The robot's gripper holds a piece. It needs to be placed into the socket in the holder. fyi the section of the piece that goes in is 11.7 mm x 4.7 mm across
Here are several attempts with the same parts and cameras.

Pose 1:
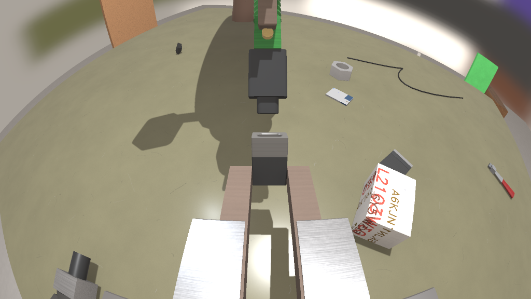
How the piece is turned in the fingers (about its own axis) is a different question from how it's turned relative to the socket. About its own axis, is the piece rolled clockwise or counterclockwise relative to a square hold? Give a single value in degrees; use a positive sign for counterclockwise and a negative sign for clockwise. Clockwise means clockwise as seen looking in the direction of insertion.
0
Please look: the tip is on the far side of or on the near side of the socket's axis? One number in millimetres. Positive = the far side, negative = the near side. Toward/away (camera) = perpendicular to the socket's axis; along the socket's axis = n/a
9.3
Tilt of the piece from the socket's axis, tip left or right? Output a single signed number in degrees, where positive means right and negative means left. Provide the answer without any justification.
0
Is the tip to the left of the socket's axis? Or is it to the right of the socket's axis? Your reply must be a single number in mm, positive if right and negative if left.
-1.0
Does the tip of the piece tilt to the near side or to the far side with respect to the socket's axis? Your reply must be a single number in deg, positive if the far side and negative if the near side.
-14
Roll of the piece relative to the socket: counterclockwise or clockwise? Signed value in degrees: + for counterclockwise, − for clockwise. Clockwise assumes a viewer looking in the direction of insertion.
0
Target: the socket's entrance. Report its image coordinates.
x=269, y=135
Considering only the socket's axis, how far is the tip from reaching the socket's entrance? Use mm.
9.5 mm

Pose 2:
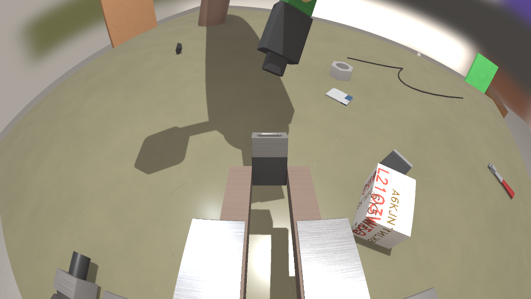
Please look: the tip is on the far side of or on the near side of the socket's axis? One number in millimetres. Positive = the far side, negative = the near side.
1.0
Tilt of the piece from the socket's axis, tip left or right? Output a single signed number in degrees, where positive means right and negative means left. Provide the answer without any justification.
-18
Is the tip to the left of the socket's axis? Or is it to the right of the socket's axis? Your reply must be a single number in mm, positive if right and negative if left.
1.2
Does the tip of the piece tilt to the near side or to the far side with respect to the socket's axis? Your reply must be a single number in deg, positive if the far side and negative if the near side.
-9
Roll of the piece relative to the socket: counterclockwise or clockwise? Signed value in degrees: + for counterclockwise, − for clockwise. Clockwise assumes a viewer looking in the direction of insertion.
25
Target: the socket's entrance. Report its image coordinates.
x=269, y=135
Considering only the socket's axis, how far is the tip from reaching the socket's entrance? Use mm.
31.1 mm

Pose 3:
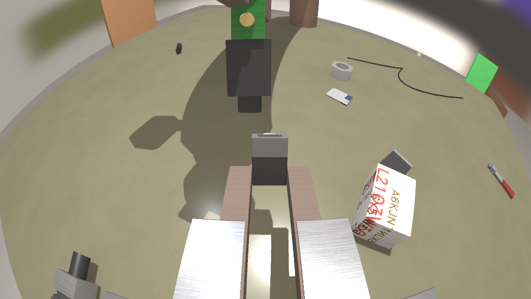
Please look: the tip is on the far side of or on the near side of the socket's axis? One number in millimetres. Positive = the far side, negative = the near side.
1.0
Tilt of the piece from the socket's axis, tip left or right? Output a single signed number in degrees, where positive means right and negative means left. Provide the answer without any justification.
0
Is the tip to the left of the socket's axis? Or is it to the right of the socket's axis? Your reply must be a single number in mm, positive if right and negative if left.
-9.8
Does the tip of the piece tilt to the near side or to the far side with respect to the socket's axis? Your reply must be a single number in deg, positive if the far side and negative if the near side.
7
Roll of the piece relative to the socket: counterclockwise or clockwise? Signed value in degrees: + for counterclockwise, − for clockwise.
-1
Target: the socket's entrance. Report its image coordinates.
x=269, y=135
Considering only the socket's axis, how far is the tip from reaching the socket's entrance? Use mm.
11.9 mm

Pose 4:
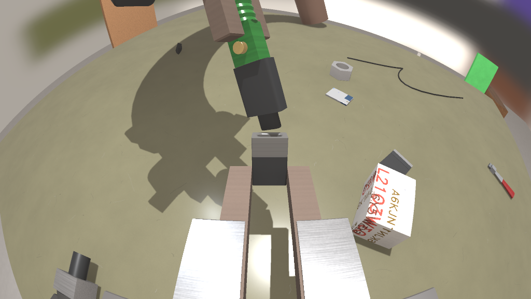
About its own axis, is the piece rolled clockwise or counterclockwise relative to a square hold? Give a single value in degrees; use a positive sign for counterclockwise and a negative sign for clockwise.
0
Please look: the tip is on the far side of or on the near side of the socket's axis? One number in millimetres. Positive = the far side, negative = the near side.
4.9
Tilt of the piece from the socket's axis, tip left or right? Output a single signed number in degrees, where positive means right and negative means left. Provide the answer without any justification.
15
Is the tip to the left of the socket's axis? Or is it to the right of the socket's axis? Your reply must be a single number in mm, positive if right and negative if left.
0.9
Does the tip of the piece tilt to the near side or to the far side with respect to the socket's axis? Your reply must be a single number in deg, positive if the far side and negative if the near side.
0
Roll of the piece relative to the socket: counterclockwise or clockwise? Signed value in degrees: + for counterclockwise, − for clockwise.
-29
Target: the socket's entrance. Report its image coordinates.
x=269, y=135
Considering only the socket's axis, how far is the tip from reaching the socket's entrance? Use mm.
2.3 mm

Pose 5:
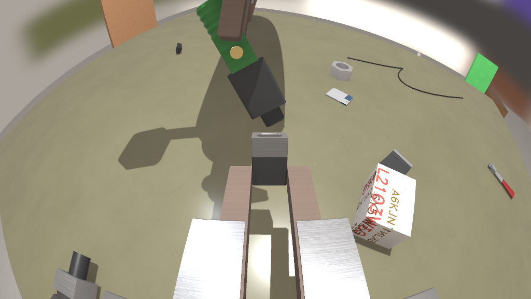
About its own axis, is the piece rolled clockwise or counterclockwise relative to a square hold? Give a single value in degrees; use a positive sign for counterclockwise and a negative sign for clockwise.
-3
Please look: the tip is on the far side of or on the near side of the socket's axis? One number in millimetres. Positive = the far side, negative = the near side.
13.2
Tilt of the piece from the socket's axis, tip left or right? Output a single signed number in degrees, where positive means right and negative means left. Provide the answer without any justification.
27
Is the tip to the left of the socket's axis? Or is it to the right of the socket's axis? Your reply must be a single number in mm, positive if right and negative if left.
3.0
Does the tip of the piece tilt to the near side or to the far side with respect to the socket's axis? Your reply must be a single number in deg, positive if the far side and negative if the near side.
12
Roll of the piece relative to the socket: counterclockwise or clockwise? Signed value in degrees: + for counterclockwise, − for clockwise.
3
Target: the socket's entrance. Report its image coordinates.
x=269, y=135
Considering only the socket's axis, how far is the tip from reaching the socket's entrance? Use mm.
4.1 mm
